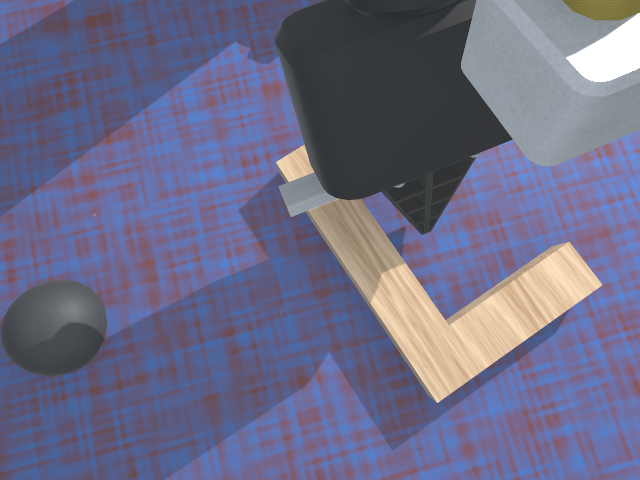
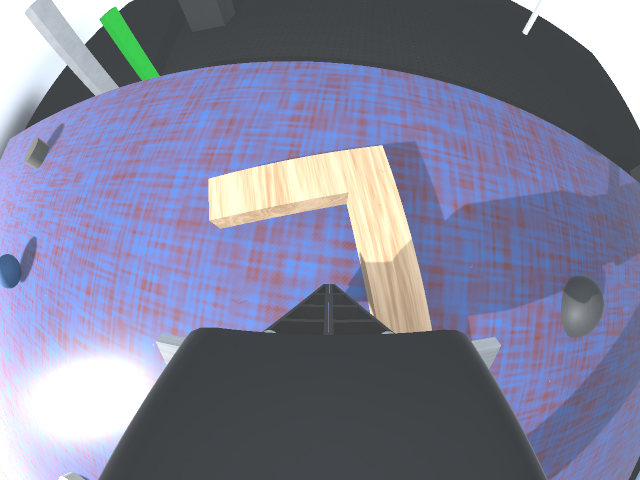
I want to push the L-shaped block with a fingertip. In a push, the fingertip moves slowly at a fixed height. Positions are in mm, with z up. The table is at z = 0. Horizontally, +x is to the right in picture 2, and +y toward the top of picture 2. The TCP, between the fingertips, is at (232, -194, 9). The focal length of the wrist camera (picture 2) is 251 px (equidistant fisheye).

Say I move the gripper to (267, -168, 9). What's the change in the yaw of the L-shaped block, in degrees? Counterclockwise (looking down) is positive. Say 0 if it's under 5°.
16

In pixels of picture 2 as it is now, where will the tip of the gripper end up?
(395, 244)
